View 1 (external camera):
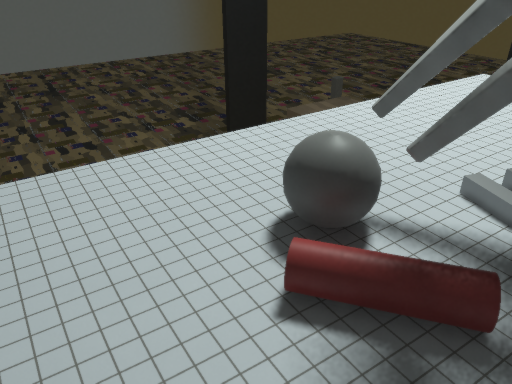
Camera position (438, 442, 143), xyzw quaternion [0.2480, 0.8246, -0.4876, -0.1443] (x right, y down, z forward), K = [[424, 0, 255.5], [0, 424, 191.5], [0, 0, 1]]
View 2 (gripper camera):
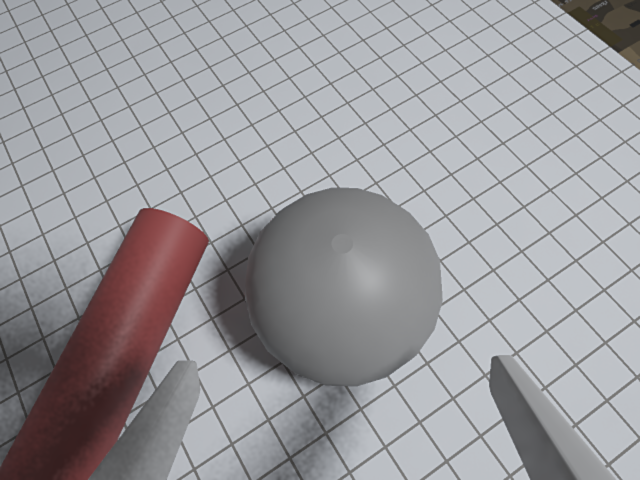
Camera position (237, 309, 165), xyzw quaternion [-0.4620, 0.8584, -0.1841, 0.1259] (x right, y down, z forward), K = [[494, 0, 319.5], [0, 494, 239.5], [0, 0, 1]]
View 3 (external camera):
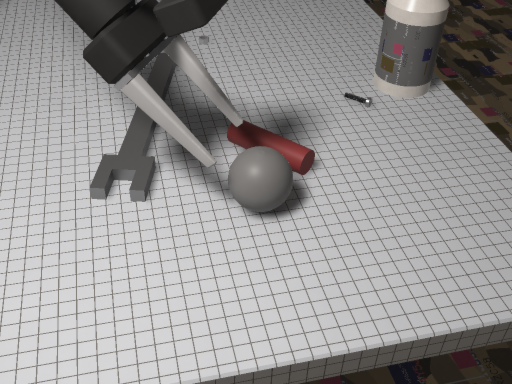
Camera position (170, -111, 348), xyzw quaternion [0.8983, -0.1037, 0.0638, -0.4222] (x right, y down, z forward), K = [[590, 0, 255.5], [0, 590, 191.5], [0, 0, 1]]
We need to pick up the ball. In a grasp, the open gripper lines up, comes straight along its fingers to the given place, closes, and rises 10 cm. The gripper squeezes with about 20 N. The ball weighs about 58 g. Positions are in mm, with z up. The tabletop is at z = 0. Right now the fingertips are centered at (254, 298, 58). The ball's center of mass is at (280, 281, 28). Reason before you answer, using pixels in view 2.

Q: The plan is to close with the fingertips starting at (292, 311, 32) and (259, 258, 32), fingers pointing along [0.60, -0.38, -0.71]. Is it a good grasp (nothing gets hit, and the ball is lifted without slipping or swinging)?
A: Open fingertips: (231, 301) and (451, 296)
Their height above the table: 32 mm
Way in: clear.
The fingers overlap it by 22 mm from their tips.
Width at the pads: 54 mm
Once gripped, the pads press on it about 15° from head-on.
Weight: about 58 g
Center of mass: (342, 285)
The pads can hold that.
Answer: Yes.
